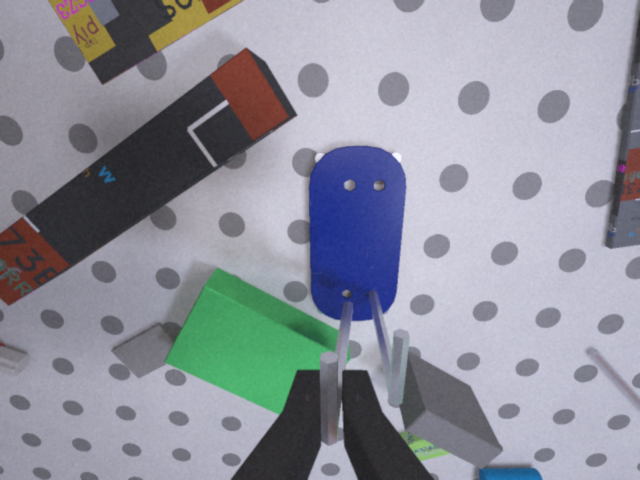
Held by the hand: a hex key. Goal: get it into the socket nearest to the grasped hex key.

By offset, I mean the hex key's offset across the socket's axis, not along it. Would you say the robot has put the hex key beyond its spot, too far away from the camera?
No
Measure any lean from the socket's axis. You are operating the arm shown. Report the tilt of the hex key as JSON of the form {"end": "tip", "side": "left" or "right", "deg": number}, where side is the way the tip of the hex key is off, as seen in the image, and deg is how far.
{"end": "tip", "side": "right", "deg": 6.9}
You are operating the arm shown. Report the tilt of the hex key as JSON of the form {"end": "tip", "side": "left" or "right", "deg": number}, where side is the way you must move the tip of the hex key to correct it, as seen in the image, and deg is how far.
{"end": "tip", "side": "left", "deg": 6.9}
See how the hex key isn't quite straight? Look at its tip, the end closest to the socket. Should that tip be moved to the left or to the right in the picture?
Left
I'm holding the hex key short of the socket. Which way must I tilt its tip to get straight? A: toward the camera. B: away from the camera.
A
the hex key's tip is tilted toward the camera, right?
no
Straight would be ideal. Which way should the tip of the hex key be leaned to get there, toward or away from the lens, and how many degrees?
Toward the lens, 3.6°
